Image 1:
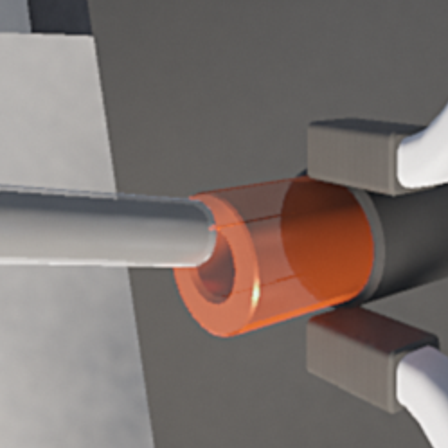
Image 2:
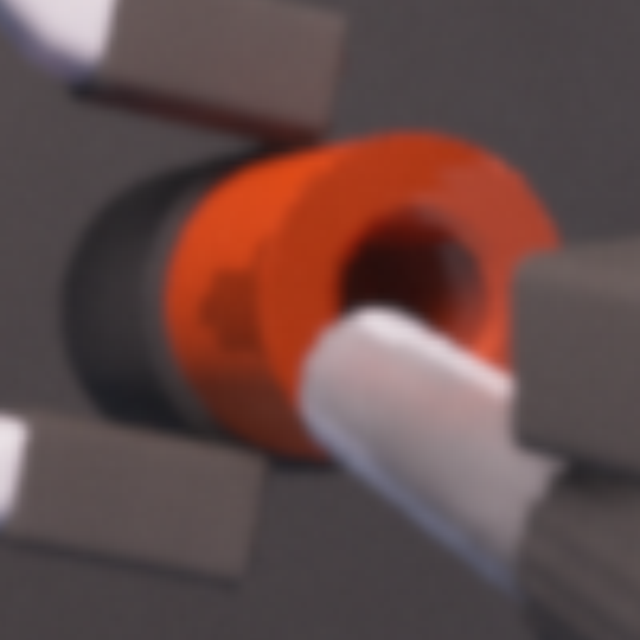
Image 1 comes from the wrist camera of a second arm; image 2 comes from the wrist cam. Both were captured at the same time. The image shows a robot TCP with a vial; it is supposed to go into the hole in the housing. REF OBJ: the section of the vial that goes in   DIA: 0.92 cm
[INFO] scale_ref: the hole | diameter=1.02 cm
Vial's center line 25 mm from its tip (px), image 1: (34, 224)
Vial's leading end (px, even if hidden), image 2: (368, 385)

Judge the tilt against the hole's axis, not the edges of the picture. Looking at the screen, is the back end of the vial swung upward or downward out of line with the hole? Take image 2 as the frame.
downward

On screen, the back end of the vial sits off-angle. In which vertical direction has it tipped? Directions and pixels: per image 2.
Down
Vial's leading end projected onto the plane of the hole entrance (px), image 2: (343, 384)

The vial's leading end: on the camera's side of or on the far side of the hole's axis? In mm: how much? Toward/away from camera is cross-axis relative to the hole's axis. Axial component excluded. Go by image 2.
Camera's side, 5.2 mm

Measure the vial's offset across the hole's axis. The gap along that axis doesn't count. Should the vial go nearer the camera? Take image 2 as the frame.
No
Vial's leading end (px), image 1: (199, 232)
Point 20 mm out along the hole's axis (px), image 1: (91, 290)
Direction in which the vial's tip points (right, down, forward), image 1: [0.81, 0.18, 0.56]
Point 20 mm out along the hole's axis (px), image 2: (535, 293)
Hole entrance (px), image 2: (419, 299)
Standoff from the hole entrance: 5.0 mm
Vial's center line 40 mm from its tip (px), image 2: (633, 564)
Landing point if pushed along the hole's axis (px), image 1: (226, 227)

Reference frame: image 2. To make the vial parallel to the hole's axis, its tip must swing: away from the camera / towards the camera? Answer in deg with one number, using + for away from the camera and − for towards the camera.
0
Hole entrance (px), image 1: (210, 263)
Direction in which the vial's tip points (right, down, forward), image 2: [-0.24, -0.02, 0.97]

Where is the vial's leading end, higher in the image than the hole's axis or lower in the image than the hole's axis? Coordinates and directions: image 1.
Higher
